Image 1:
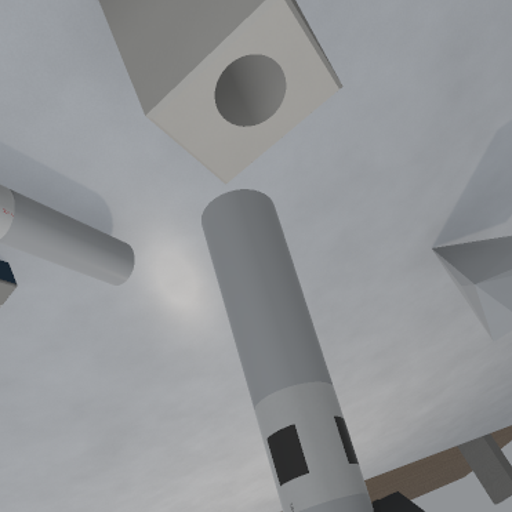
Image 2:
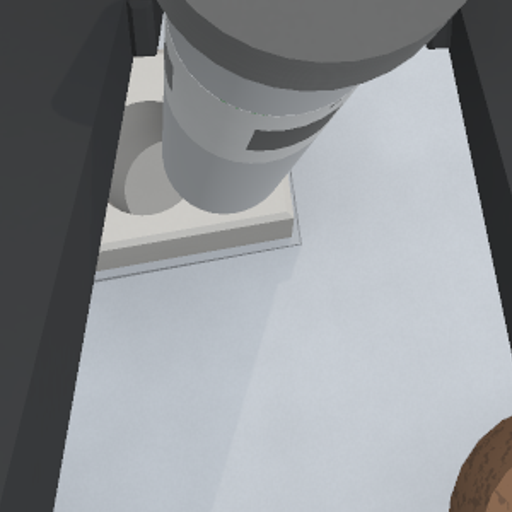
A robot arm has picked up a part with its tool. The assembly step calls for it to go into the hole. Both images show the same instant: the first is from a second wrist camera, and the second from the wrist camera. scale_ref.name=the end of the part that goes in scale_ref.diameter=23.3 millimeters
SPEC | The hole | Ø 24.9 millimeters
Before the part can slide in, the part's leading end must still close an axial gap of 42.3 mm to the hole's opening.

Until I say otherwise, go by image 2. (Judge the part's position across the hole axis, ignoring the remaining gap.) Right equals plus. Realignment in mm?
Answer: -19.7 mm

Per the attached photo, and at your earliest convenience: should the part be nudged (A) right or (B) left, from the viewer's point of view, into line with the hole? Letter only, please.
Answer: B

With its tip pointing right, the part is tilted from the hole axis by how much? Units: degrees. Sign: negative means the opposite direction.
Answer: -6

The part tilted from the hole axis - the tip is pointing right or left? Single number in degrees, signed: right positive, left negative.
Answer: -6

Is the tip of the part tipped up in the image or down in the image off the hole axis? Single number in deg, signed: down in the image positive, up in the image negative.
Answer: 1

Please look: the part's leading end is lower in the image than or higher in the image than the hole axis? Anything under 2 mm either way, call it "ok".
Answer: Lower

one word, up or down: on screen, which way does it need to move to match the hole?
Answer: up

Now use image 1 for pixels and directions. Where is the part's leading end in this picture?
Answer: x=238, y=214

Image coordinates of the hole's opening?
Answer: x=251, y=92

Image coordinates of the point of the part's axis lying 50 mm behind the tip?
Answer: x=281, y=358

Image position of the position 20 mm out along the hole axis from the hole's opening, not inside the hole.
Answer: x=272, y=136

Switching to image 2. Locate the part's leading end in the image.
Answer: x=225, y=149

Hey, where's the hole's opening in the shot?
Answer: x=146, y=156

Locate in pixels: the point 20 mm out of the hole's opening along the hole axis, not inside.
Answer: x=135, y=143

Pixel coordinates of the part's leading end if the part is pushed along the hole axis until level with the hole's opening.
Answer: x=235, y=177

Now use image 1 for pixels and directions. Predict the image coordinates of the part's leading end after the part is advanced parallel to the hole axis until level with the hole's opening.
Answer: x=194, y=115
